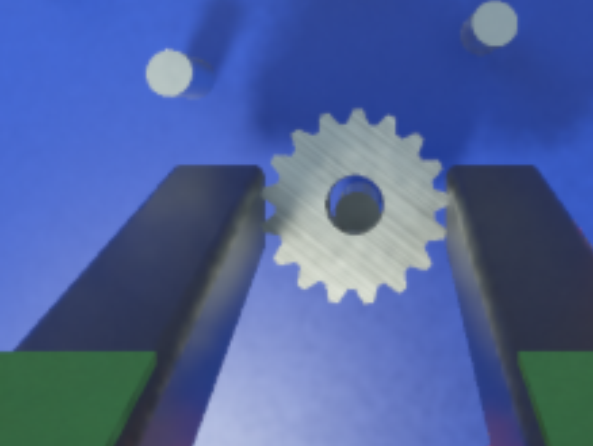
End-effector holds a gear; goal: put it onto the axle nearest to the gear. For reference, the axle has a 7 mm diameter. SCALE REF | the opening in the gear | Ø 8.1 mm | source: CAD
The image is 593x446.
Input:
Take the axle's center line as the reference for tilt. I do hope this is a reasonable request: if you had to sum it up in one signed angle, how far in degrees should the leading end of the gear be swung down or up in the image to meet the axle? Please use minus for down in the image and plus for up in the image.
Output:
+3°

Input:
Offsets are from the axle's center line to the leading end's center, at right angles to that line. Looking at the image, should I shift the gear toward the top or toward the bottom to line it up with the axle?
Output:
Shift it toward the bottom of the image.
